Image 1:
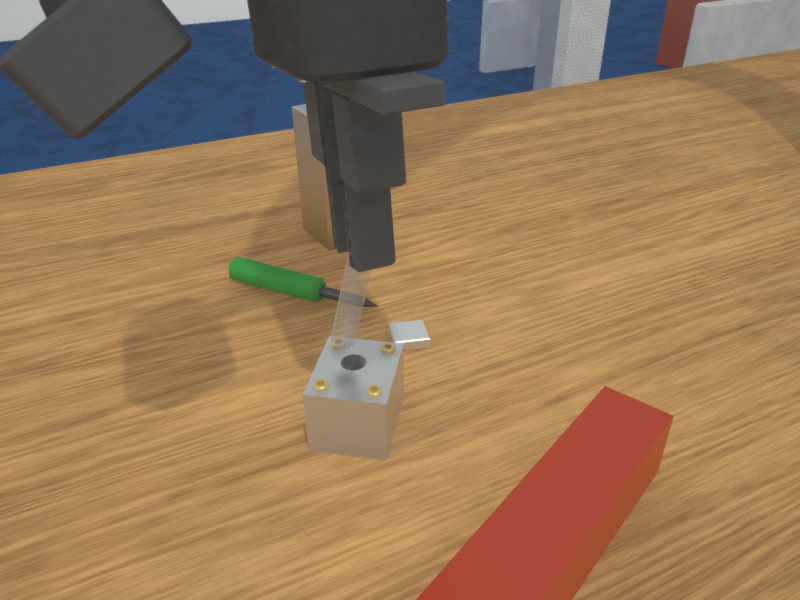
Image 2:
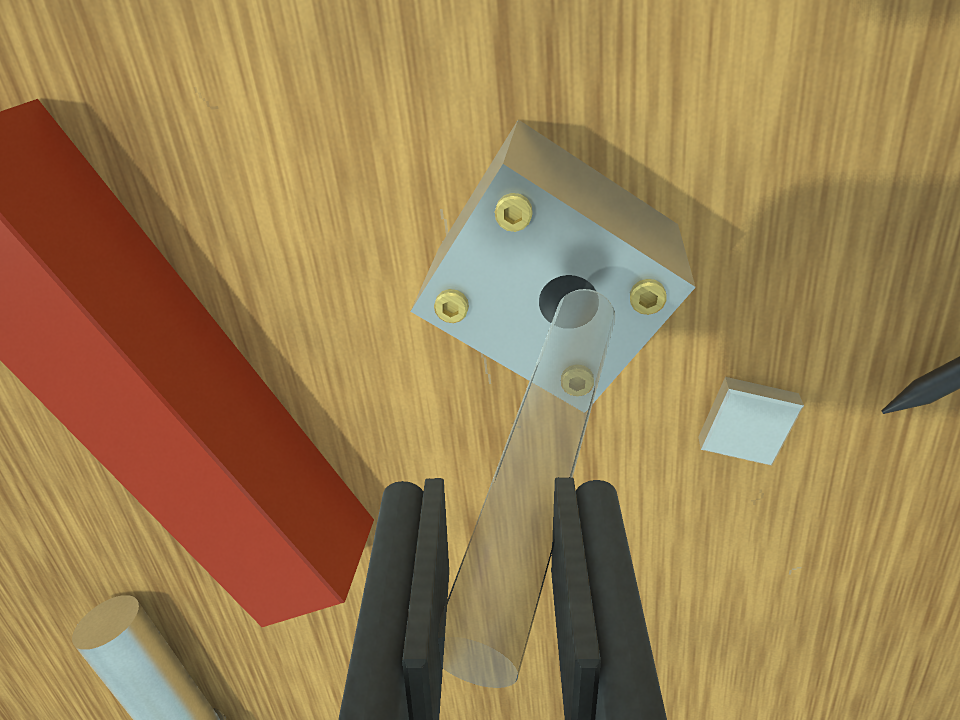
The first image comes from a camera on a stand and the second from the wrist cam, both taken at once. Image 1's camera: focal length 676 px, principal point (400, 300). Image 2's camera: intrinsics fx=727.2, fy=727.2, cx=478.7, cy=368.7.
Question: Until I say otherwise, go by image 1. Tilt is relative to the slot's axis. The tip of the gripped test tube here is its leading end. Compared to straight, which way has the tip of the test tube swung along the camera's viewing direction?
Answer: Away from the camera

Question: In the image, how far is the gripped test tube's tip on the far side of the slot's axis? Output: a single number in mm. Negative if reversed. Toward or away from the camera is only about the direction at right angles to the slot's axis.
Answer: 2.0

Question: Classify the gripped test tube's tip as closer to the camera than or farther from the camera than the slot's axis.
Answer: Farther

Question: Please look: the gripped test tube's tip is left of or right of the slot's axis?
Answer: Left

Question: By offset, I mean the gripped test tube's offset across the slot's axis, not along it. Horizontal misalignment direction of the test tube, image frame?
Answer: left

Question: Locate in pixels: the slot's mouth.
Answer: (353, 362)

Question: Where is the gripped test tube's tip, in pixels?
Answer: (342, 341)

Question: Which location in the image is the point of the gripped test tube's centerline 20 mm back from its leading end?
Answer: (351, 302)

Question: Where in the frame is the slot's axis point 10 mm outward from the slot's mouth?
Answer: (352, 341)

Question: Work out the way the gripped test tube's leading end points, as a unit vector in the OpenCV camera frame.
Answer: [-0.21, 0.76, 0.61]

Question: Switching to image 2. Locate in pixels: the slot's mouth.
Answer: (568, 302)

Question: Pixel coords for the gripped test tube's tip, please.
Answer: (587, 311)

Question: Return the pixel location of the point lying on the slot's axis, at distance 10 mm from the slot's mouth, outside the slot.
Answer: (567, 330)

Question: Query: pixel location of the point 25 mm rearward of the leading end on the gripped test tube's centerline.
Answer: (551, 420)

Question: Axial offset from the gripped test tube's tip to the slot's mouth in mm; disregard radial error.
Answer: 8.9 mm

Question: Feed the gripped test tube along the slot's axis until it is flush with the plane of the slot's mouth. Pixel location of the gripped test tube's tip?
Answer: (587, 286)

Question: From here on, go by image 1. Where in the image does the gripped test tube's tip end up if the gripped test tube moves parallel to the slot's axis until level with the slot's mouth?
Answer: (343, 359)

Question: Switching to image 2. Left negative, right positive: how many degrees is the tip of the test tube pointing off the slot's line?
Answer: 10°

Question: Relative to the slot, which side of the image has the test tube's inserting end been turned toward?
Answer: Right

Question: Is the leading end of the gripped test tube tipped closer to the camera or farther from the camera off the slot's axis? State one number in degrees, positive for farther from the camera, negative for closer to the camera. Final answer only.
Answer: -9

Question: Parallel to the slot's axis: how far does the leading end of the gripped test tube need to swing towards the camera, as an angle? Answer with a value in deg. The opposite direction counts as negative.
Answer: -9

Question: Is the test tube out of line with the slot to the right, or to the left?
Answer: right

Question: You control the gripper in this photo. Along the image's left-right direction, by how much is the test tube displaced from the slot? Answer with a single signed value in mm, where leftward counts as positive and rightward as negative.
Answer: -3.1 mm
